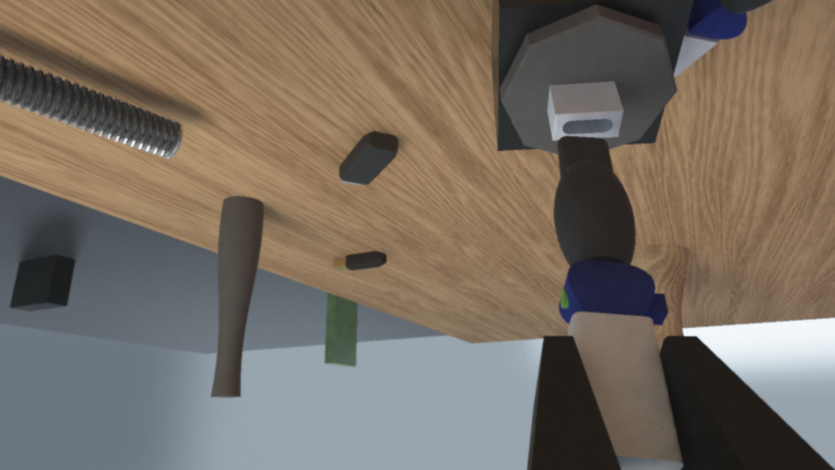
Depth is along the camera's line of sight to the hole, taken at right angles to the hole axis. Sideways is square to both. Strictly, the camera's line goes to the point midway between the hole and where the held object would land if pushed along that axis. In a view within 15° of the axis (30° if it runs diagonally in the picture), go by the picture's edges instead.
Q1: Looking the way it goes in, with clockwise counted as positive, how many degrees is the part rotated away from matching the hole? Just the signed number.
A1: +5
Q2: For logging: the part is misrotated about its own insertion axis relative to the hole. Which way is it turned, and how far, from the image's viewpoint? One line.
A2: clockwise 5 degrees
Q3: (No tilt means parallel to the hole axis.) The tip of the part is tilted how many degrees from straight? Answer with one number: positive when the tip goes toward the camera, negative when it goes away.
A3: -4°
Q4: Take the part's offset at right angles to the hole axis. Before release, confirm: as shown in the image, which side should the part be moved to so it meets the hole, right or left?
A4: Right
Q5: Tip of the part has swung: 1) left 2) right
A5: 2
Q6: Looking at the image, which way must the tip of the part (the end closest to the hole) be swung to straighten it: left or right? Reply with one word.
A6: left
